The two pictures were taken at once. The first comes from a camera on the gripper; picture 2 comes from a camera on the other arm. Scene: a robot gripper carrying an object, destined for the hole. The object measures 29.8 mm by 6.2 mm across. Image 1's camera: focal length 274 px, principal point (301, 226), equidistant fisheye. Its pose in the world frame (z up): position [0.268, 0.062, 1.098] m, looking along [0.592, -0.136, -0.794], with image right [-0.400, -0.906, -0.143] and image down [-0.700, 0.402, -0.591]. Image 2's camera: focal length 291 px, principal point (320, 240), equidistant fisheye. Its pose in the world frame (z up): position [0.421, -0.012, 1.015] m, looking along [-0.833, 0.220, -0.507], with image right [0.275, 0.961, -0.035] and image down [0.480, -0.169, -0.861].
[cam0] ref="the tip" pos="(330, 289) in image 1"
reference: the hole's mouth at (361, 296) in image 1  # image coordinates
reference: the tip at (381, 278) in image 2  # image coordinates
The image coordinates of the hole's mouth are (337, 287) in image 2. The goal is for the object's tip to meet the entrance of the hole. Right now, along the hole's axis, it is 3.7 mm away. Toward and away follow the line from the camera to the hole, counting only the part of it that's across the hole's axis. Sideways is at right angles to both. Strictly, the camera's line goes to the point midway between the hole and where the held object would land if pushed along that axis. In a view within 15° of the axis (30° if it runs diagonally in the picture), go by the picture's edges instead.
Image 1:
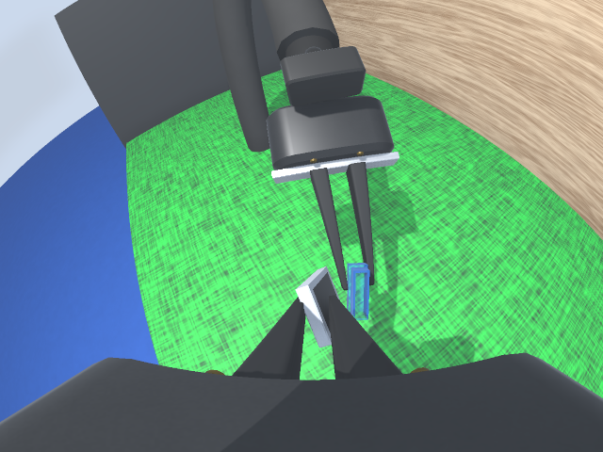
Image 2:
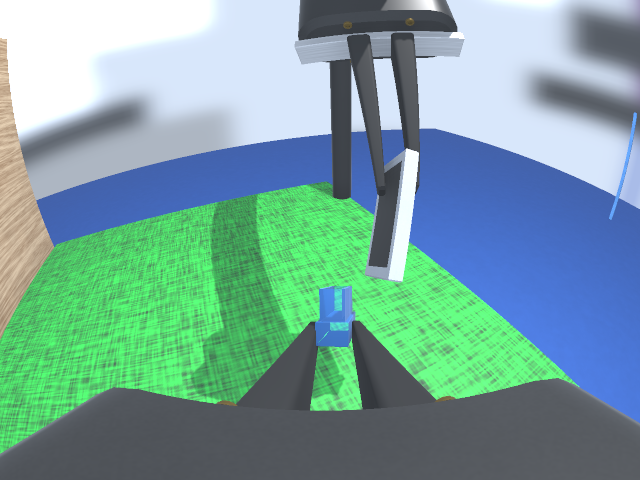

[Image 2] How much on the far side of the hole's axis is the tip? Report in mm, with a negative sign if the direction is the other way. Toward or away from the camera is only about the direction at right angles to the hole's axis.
-7.6

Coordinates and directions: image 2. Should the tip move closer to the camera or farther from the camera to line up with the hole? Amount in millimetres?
farther, 7.6 mm

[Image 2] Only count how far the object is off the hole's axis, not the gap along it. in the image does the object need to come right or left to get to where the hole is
left

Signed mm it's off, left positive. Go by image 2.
-19.9 mm

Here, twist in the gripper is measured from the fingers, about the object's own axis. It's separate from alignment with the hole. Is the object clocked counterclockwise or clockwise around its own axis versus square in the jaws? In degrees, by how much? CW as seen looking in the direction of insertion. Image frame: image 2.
counterclockwise, 21°

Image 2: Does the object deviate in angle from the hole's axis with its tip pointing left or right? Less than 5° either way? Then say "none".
left

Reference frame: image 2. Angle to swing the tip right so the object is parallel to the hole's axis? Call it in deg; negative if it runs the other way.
11

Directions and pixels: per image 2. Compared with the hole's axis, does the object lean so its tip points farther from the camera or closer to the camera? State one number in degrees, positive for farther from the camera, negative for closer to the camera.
1

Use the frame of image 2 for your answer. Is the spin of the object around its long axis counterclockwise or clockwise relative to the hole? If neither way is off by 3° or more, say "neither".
counterclockwise
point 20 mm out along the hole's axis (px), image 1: (366, 304)
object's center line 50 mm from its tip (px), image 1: (316, 314)
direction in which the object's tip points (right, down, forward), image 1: [0.24, -0.01, 0.97]
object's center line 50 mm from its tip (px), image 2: (397, 171)
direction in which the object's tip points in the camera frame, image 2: [-0.18, 0.98, -0.08]
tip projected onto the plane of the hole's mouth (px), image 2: (381, 287)
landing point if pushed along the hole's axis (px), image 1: (330, 287)
